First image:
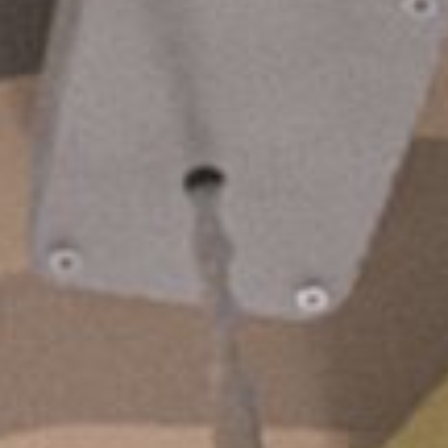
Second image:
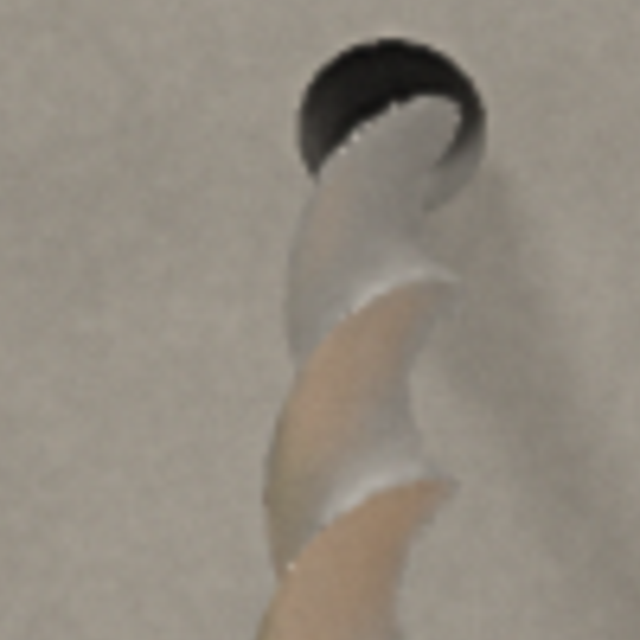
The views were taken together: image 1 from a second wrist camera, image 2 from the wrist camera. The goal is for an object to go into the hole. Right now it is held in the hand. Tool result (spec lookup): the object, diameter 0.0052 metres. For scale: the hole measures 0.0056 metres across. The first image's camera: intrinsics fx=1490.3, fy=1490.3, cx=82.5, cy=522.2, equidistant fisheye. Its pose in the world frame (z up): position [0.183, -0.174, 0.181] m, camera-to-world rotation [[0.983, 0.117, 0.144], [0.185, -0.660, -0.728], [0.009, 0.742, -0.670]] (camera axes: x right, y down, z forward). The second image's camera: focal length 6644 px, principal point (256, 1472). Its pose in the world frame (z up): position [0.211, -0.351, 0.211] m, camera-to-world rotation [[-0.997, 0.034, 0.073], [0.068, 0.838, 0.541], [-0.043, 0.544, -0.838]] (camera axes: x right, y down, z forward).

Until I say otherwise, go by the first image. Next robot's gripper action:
It's lined up and straight, so guide it straight in.
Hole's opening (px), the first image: (204, 183)
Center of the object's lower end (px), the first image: (206, 191)
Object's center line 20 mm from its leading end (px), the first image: (219, 290)
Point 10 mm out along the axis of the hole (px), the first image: (210, 230)
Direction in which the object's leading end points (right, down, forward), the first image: [-0.01, -0.74, 0.67]
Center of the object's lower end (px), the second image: (385, 155)
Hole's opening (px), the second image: (391, 130)
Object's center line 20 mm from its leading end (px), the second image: (366, 439)
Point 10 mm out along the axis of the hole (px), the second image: (382, 263)
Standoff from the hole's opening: 1.8 mm
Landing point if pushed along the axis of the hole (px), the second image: (387, 132)
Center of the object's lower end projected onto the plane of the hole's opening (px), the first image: (205, 183)
